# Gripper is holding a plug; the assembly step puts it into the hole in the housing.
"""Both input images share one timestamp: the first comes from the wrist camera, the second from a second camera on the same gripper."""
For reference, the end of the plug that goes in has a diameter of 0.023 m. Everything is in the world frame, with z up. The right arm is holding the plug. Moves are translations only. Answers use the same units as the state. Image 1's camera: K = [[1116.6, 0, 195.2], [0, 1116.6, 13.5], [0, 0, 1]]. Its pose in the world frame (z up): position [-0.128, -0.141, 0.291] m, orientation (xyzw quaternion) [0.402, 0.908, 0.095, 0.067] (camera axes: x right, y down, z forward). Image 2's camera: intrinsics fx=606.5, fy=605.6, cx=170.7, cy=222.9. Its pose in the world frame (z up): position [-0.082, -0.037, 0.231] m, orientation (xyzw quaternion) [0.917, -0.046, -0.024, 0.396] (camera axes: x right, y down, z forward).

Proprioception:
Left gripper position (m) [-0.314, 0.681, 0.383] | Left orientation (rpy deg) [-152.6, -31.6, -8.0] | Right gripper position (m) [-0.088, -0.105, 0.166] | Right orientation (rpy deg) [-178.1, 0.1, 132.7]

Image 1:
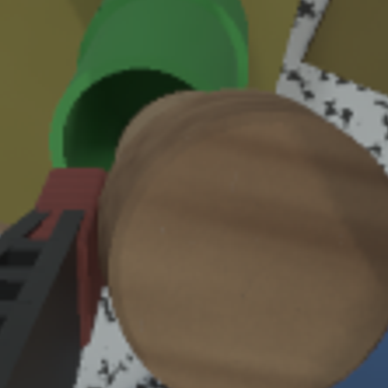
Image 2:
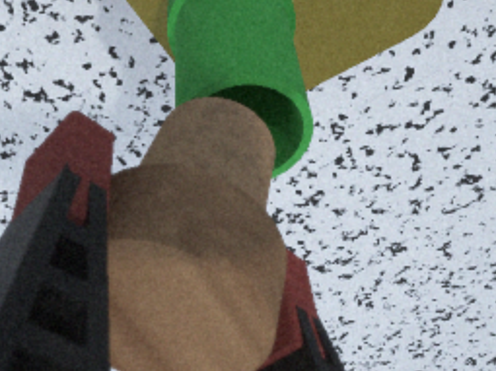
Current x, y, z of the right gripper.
[-0.088, -0.105, 0.166]
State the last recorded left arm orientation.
[-152.6, -31.6, -8.0]
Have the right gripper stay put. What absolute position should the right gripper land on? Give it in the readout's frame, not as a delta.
[-0.088, -0.105, 0.166]
